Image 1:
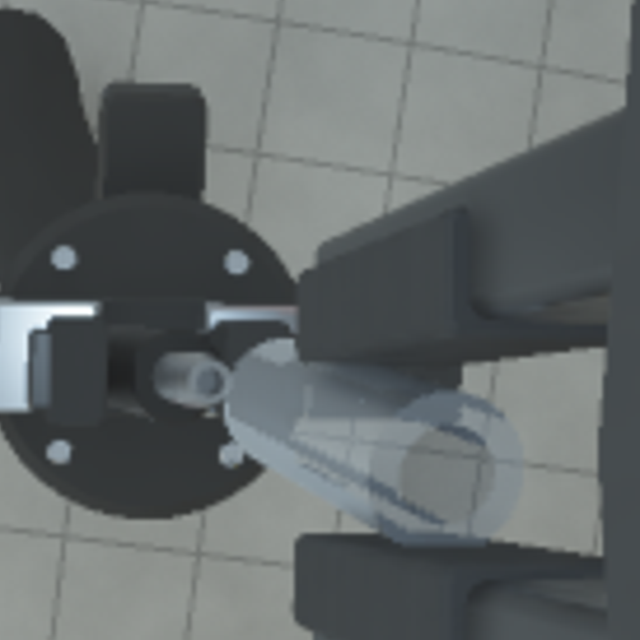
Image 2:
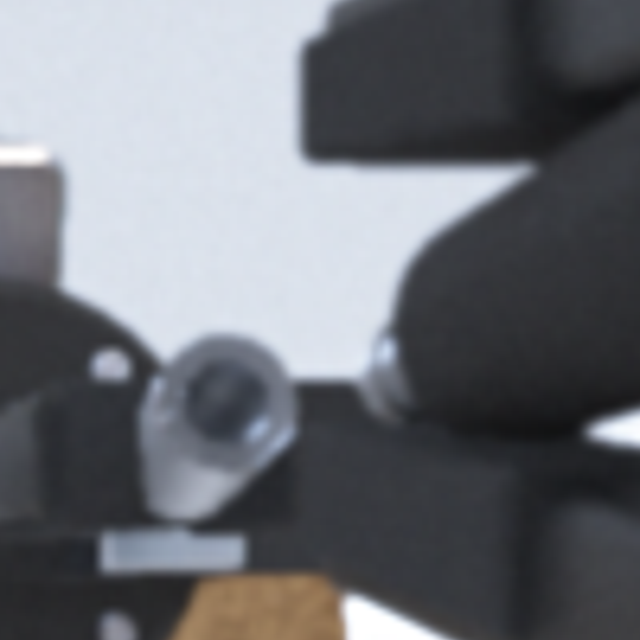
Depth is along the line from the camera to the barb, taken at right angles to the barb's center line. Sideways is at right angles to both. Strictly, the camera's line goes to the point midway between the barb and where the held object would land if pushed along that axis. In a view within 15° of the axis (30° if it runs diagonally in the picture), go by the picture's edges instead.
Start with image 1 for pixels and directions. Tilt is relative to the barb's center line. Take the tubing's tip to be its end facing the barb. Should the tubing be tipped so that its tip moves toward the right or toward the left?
Its tip should move toward the right.
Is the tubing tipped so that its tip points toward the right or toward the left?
Its tip points toward the left.
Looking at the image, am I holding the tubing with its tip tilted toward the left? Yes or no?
Yes
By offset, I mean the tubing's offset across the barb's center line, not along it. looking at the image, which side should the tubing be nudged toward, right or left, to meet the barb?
right
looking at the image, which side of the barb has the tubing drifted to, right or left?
left
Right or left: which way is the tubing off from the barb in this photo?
It's off to the left.
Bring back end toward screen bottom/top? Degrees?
Toward screen top, 5°
